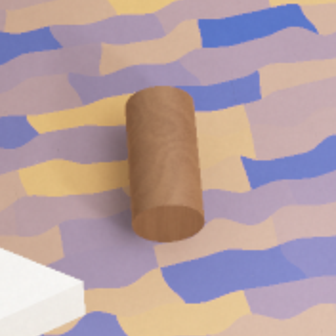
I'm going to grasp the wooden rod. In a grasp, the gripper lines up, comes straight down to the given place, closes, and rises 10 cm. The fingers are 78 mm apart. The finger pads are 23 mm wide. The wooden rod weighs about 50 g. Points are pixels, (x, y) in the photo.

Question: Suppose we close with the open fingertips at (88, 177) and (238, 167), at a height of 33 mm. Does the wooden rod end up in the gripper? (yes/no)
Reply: no
